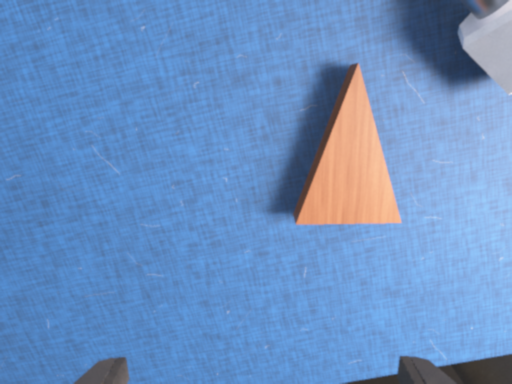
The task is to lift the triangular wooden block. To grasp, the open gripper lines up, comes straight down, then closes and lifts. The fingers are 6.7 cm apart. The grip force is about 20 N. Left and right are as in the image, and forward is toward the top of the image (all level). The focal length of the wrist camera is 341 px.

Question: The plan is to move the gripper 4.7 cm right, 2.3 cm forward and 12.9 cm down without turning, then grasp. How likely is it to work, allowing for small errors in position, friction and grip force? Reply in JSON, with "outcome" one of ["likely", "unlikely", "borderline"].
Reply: {"outcome": "likely"}

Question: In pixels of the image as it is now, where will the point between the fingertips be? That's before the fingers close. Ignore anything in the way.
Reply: (340, 164)

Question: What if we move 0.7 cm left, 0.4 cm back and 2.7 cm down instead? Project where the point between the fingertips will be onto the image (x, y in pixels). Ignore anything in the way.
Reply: (241, 312)

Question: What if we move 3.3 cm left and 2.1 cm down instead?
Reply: (154, 311)
